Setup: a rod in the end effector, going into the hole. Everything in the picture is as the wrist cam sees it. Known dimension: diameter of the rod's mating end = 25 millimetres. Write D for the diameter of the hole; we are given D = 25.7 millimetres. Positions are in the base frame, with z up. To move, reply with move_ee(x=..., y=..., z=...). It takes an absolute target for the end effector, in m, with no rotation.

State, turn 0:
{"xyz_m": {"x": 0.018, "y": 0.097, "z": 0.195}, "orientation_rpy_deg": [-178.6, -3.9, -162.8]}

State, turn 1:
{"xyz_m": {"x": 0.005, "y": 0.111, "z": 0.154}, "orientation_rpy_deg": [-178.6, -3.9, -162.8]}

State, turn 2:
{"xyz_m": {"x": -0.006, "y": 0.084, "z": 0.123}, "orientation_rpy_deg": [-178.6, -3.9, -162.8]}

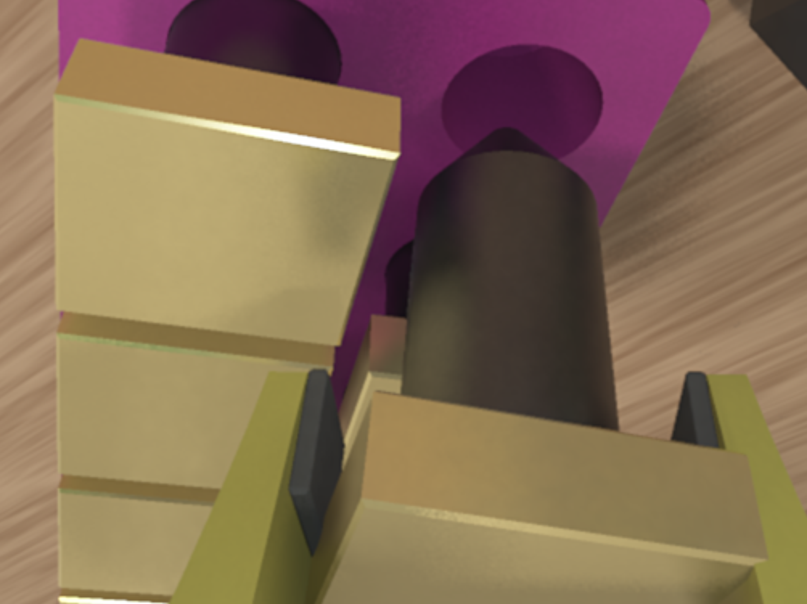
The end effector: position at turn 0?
{"x": 0.018, "y": 0.097, "z": 0.195}
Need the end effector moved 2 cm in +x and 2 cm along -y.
move_ee(x=0.014, y=0.064, z=0.123)
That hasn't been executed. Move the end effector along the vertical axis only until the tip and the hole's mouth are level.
move_ee(x=-0.006, y=0.084, z=0.115)
